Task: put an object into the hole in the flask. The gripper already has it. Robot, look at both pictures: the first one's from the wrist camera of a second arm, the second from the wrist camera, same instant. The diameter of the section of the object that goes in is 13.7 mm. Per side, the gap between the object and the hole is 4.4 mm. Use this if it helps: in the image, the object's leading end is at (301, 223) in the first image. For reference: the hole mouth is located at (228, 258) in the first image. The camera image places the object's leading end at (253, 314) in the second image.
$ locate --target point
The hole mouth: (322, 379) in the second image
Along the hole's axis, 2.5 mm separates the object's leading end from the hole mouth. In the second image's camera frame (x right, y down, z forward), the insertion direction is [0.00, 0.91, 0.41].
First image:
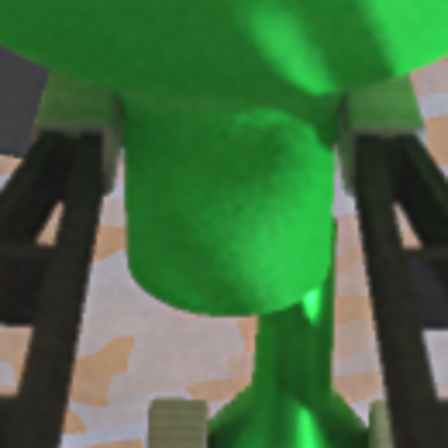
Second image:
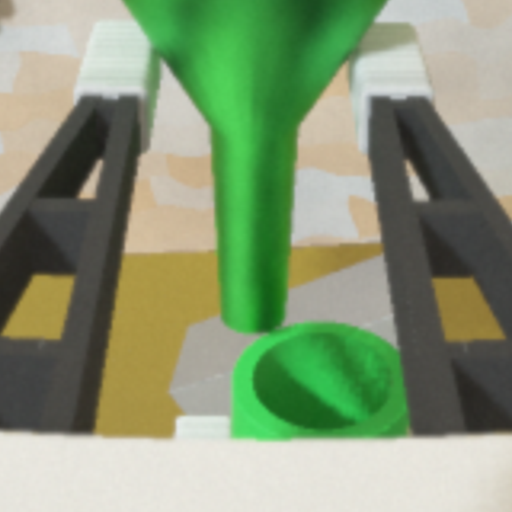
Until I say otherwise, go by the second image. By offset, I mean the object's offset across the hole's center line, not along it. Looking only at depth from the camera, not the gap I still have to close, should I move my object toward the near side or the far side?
Toward the near side.

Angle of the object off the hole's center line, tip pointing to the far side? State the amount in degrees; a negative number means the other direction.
-5

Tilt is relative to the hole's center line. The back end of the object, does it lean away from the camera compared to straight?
Yes
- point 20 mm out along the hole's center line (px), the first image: (227, 365)
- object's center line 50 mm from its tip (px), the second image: (254, 42)
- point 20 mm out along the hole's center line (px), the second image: (326, 285)
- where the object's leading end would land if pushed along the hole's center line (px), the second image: (253, 325)
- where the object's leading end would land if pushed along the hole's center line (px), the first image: (302, 209)

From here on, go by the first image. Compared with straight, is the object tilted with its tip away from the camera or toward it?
It's tilted with its tip toward the camera.

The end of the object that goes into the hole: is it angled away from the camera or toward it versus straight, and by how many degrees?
Toward the camera, 5°

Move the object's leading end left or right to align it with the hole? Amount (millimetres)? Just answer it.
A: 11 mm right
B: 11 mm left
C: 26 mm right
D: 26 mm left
B

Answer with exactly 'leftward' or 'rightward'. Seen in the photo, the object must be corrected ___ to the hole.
leftward
